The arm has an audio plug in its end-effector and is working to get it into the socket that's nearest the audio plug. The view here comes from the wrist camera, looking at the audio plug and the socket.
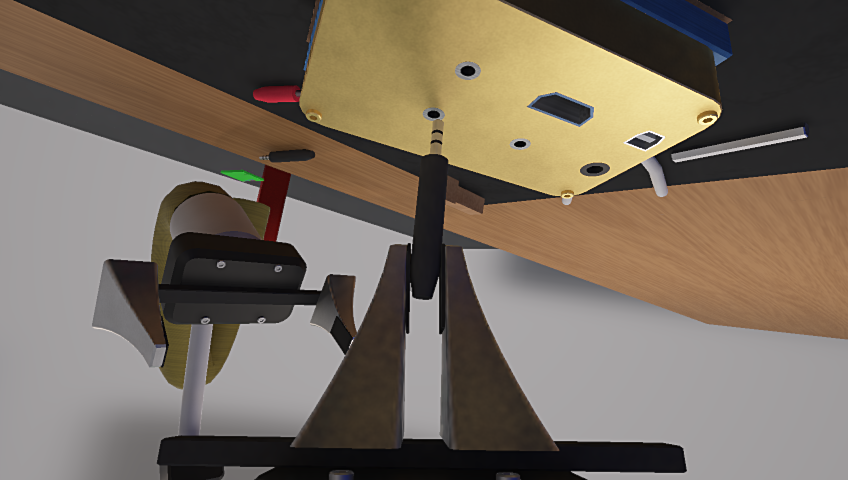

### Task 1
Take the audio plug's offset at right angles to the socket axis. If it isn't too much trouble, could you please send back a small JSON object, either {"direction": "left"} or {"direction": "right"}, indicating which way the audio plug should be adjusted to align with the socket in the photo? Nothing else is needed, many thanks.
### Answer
{"direction": "left"}

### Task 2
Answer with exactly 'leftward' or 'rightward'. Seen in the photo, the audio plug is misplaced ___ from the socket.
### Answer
rightward

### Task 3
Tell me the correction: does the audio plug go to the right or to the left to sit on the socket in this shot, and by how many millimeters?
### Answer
To the left, 1.7 millimeters
